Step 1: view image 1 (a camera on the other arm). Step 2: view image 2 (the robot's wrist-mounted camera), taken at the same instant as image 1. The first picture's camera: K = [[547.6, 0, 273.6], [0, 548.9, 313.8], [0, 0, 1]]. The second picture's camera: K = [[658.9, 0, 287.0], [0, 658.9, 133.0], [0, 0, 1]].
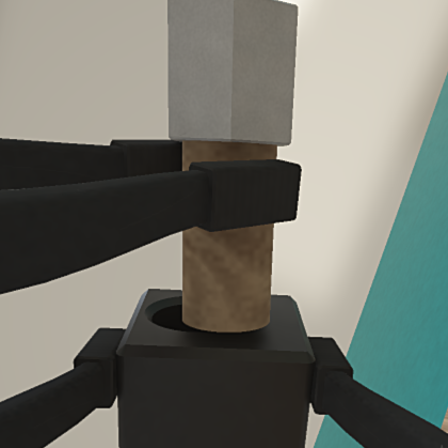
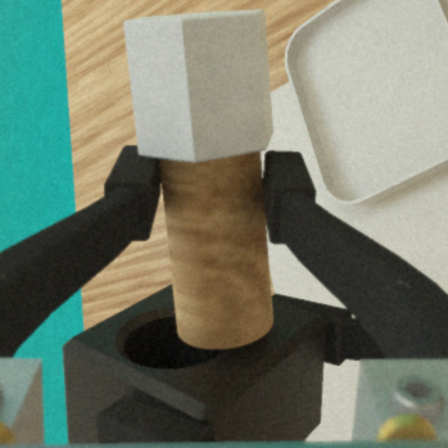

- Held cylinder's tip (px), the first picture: (226, 318)
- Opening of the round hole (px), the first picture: (195, 312)
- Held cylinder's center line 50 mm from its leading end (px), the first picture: (230, 131)
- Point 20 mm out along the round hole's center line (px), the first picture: (197, 246)
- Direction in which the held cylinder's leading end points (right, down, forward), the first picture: [-0.05, 0.96, 0.27]
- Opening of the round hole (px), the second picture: (174, 335)
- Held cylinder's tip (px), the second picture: (225, 323)
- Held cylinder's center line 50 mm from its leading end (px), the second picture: (208, 133)
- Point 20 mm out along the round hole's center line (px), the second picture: (173, 262)
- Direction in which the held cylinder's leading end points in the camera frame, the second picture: [0.06, 0.97, 0.21]
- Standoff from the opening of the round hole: 2.1 mm
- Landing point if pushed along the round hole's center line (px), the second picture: (225, 331)
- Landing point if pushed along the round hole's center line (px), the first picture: (225, 325)

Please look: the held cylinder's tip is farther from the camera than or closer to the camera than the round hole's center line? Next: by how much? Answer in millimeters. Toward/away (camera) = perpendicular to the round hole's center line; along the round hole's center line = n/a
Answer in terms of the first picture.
Closer, 9.2 mm

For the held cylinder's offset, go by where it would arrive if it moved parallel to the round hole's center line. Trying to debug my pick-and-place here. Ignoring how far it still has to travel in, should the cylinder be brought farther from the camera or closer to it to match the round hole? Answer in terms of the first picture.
Farther

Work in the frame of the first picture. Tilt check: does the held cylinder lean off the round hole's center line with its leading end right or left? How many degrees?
Right, 1 deg
